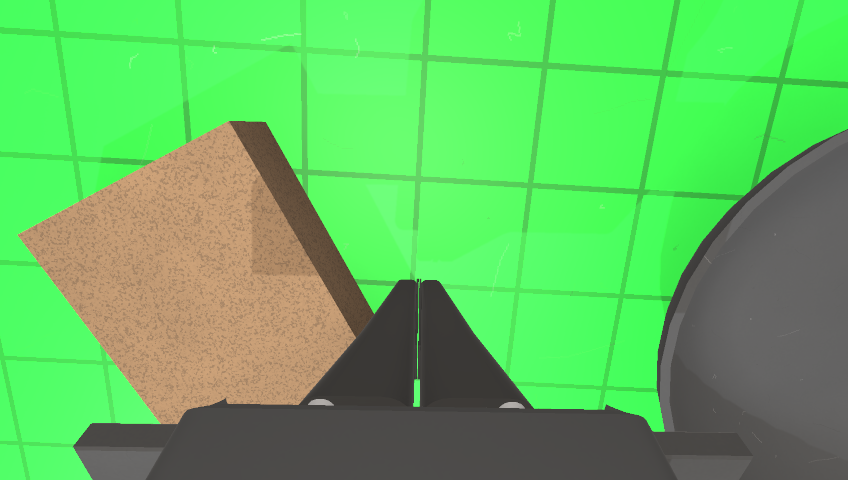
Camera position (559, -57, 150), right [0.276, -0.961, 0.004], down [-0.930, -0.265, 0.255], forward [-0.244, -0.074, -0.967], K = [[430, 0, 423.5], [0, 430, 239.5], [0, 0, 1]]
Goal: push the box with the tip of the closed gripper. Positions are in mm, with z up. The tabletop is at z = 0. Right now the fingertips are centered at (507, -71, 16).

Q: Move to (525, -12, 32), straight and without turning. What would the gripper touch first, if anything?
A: The box

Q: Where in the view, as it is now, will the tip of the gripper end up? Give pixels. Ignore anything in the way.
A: (230, 201)

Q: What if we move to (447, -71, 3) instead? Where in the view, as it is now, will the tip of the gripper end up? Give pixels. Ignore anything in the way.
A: (377, 417)
